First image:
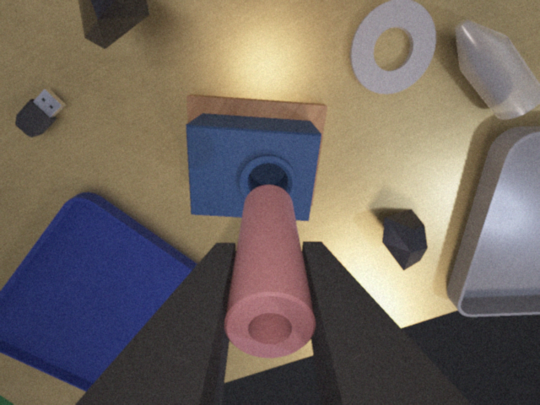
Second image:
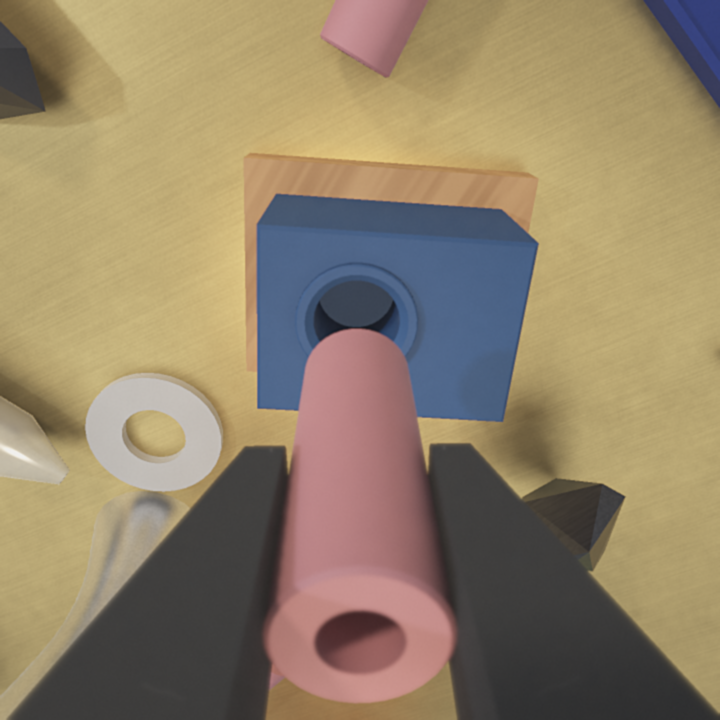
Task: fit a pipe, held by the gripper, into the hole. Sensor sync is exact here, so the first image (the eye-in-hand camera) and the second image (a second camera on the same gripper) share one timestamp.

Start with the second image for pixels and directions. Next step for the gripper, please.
It's lined up and straight, so slide it straight in.
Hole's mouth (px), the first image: [267, 183]
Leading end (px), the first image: [268, 207]
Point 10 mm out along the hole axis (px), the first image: [268, 191]
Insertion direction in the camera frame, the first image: [-0.01, -0.43, 0.90]
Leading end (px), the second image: [356, 376]
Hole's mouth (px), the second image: [356, 324]
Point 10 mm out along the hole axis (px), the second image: [356, 341]
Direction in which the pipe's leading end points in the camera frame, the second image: [-0.01, -0.43, 0.90]
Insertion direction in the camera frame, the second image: [-0.01, -0.43, 0.90]
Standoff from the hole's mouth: 27.5 mm
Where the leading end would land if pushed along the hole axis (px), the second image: [356, 325]
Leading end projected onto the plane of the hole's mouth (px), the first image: [268, 183]
